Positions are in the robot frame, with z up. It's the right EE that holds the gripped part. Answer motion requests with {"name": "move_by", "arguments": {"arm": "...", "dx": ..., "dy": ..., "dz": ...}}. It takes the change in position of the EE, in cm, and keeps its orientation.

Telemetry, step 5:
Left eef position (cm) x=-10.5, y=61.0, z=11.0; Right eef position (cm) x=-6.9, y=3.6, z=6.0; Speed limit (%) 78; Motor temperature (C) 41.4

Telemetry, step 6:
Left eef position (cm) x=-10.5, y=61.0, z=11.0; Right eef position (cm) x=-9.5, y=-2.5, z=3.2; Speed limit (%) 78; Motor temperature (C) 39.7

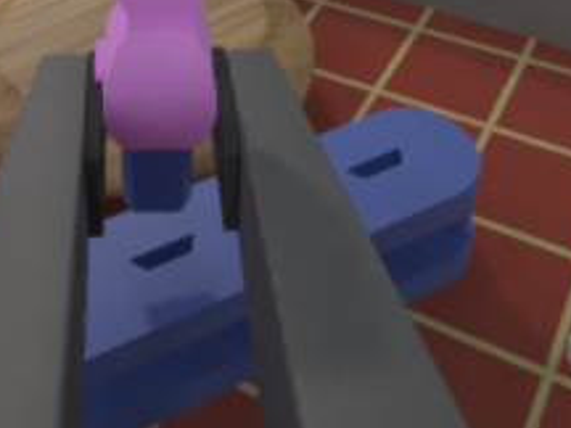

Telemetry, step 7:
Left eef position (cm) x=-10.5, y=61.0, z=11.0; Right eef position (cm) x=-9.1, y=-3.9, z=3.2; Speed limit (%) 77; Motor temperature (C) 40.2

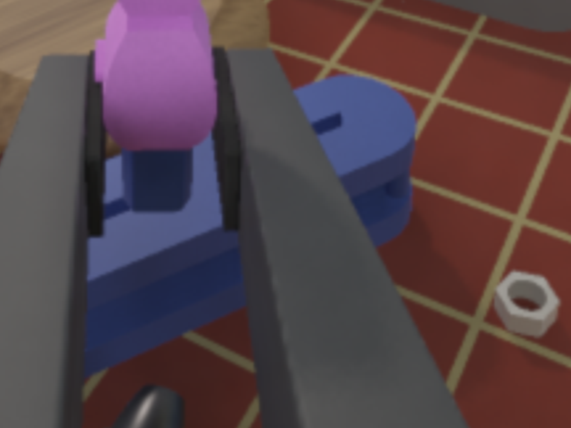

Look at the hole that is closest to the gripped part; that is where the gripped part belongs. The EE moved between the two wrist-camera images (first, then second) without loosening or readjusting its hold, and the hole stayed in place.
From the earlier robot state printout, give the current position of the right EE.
x=-9.1, y=-3.9, z=3.2
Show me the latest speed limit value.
77%
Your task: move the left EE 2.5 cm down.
{"name": "move_by", "arguments": {"arm": "left", "dx": 0.0, "dy": 0.0, "dz": -2.5}}
